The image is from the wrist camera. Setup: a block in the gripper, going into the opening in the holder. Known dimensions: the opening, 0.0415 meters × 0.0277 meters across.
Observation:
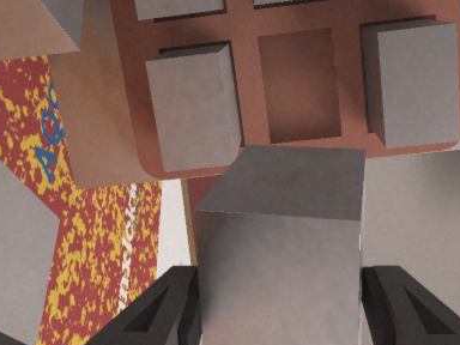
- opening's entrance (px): (300, 87)
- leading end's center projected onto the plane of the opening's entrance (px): (294, 128)

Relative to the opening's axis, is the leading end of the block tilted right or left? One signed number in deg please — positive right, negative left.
10.2

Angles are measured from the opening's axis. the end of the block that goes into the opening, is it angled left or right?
right

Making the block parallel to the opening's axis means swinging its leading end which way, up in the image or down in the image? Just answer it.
down

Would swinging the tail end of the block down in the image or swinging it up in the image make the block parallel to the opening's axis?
up
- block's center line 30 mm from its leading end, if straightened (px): (314, 315)
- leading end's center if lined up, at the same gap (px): (317, 160)
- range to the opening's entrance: 19.8 cm
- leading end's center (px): (305, 232)
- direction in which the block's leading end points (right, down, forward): [0.23, -0.25, 0.94]

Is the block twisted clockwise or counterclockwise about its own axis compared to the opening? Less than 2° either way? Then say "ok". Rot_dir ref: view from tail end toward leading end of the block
clockwise

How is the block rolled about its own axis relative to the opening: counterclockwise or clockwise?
clockwise

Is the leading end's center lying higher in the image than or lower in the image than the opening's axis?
lower
